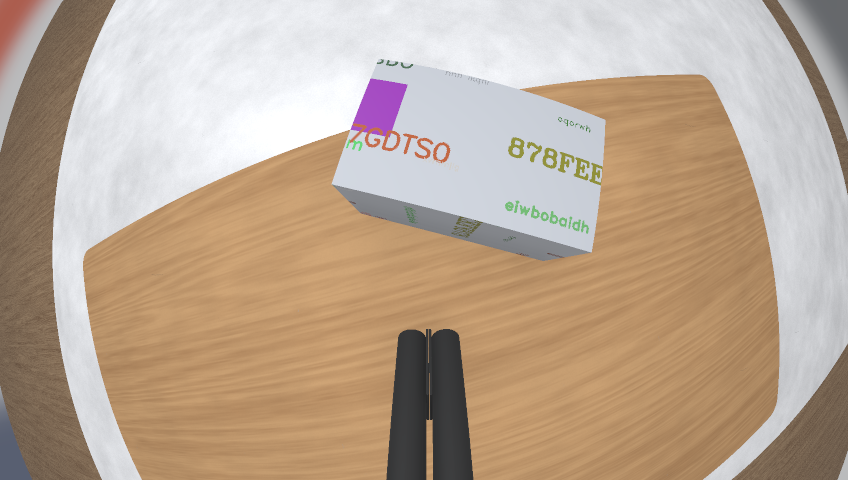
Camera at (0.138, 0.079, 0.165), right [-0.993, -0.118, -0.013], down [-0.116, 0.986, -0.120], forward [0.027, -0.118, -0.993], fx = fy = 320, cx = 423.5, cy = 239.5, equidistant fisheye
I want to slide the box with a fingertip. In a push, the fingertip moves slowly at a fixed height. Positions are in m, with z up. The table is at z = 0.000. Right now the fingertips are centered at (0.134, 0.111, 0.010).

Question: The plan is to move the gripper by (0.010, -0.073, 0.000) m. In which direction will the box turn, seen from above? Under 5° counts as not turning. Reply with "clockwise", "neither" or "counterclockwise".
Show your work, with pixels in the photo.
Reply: The push goes from (428, 343) to (426, 194).
In the photo, it goes mostly up.
The center of mass is at (473, 167). Projected to the push's height, it's at (468, 179).
The push's line passes left of the center of mass.
Pushing up, left of the center of mass, turns it clockwise.
Answer: clockwise
